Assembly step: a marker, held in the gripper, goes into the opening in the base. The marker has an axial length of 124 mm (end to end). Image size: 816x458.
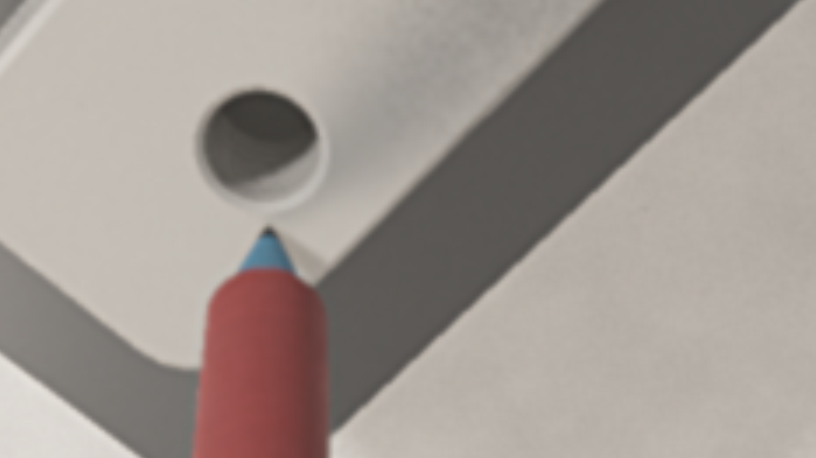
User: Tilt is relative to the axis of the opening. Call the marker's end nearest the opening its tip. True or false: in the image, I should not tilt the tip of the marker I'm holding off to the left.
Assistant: True
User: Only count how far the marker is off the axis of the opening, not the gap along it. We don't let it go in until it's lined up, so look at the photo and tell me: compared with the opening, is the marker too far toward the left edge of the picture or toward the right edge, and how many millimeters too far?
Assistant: Toward the right edge, 2.1 mm
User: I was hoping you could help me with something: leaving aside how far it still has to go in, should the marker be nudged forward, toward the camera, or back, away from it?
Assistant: forward
